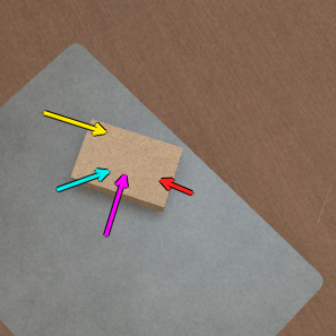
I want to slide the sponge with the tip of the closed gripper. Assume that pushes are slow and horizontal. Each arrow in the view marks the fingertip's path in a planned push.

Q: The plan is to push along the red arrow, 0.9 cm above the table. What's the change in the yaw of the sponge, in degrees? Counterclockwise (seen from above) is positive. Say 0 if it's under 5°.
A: 0
